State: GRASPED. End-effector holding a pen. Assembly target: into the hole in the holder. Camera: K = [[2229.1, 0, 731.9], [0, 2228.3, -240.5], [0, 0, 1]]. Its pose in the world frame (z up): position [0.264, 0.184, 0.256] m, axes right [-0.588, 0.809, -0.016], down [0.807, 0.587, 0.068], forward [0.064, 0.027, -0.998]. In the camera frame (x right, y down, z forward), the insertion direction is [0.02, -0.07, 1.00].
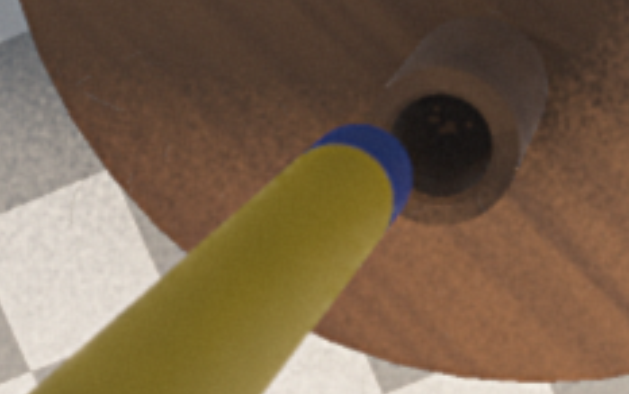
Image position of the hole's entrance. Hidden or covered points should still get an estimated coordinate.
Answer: [439, 147]
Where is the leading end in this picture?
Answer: [359, 176]
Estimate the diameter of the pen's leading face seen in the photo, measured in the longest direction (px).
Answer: 87
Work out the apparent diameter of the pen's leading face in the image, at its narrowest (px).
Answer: 86
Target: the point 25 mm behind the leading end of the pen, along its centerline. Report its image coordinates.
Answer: [310, 229]
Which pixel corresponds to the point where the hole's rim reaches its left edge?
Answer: [387, 146]
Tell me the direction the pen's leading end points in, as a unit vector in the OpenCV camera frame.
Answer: [-0.01, 0.02, 1.00]
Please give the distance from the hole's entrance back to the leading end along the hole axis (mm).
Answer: 20.2
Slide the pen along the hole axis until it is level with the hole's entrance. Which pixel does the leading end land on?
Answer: [396, 125]
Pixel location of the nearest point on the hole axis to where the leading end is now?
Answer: [407, 200]
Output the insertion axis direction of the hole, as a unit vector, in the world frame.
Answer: [0.00, 0.00, -1.00]
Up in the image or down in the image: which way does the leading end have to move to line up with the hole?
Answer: down
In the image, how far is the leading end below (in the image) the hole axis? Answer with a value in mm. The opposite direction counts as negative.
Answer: -2.2
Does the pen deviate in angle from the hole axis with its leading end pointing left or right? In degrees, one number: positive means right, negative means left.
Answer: -1
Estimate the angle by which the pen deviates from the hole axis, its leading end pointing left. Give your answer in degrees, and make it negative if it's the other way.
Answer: 1
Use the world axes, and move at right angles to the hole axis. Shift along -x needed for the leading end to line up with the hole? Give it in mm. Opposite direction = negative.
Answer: 0.8
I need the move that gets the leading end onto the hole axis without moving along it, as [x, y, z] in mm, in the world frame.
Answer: [-0.8, 4.8, 0.0]
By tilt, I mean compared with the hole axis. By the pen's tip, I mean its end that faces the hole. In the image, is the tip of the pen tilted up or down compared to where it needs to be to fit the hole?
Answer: down
